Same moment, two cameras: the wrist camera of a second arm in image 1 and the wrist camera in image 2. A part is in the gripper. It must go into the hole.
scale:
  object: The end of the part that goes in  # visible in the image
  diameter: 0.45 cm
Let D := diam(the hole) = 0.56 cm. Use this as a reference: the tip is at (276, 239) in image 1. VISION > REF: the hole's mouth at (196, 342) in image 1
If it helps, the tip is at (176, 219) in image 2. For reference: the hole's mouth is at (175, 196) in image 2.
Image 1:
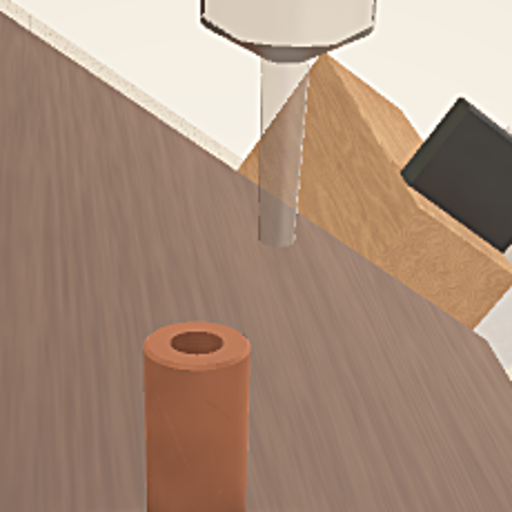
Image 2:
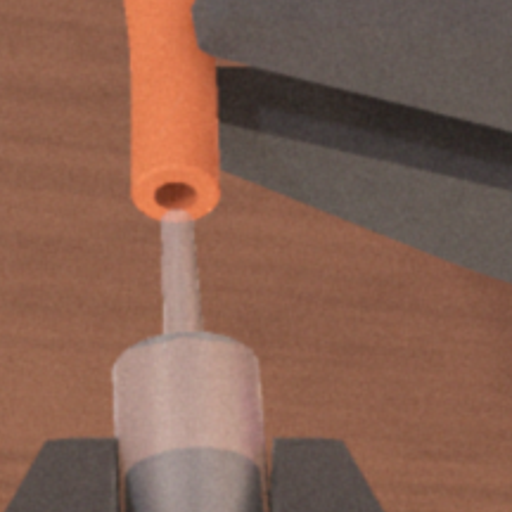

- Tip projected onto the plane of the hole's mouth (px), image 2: (175, 151)
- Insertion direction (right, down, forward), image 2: [-0.04, -0.89, 0.46]
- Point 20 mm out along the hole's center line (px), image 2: (178, 331)
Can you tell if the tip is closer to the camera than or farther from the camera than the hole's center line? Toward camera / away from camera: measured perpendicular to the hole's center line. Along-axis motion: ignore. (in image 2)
Closer
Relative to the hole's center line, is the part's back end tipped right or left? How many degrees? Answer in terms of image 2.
Right, 2°
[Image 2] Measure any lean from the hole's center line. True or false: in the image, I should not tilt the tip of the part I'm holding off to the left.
True
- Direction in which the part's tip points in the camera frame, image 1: [-0.03, 0.80, 0.60]
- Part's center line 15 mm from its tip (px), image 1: (284, 85)
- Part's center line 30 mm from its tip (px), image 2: (190, 447)
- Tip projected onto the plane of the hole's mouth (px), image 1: (272, 332)
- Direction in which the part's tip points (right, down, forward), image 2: [-0.07, -0.89, 0.45]
